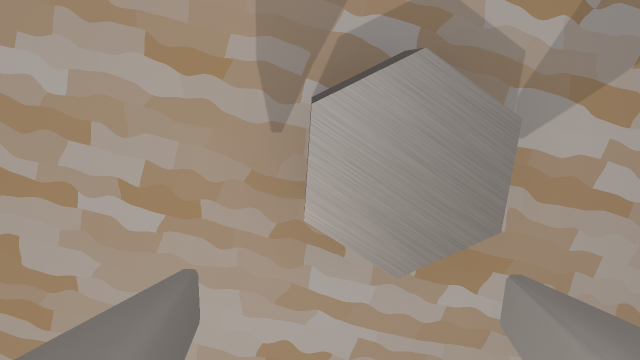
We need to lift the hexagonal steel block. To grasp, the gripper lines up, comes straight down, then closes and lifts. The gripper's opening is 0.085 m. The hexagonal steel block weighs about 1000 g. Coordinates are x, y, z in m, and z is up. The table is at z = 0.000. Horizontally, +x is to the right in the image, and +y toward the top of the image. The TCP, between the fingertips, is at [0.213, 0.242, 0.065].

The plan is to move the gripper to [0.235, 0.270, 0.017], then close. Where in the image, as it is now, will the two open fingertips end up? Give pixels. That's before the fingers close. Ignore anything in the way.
[287, 158] and [514, 163]

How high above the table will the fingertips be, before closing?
0.017 m

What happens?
It's held firmly, and lifts cleanly.
